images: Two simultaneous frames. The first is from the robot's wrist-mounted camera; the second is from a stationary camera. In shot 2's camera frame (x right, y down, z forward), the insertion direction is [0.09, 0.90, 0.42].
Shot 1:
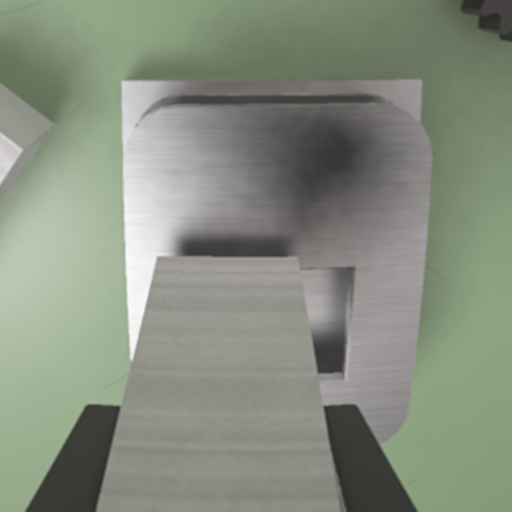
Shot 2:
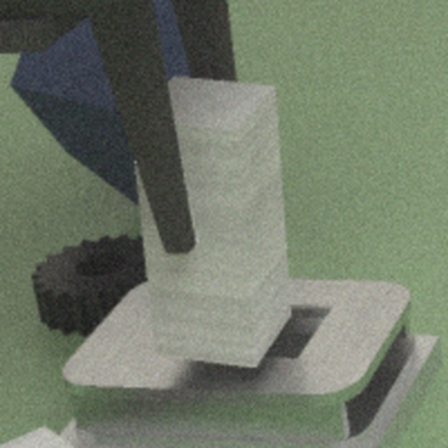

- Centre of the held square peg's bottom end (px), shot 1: [227, 315]
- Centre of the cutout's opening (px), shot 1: [283, 330]
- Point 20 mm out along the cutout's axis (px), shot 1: [294, 389]
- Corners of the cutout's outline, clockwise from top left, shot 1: [217, 272], [352, 269], [344, 381], [217, 384]
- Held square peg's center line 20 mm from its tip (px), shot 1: [225, 386]
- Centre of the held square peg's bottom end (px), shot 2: [224, 334]
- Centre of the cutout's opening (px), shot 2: [265, 329]
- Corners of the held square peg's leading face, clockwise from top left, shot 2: [195, 303], [291, 315], [255, 367], [155, 355]
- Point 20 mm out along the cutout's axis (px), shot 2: [252, 251]
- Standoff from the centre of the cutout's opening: 4.1 mm
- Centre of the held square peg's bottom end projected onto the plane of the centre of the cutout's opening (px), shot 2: [227, 350]
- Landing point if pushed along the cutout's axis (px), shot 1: [227, 305]

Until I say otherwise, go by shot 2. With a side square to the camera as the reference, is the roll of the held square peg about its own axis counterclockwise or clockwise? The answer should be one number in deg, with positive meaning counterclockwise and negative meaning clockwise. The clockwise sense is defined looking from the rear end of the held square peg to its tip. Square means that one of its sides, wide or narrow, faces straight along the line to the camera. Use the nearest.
-24

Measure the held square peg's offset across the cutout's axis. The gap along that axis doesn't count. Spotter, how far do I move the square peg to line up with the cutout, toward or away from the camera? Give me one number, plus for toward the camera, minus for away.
-6.9 mm

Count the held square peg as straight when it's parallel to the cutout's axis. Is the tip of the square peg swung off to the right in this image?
No.

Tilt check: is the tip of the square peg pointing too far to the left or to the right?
left

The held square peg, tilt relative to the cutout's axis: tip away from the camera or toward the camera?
Away

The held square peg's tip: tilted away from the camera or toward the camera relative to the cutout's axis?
Away

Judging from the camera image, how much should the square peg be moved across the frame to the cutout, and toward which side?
9.2 mm toward the right

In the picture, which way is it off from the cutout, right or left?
left

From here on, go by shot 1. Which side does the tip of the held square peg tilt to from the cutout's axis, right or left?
Right

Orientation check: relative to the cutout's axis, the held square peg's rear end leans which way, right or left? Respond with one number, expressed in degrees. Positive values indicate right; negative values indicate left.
-2
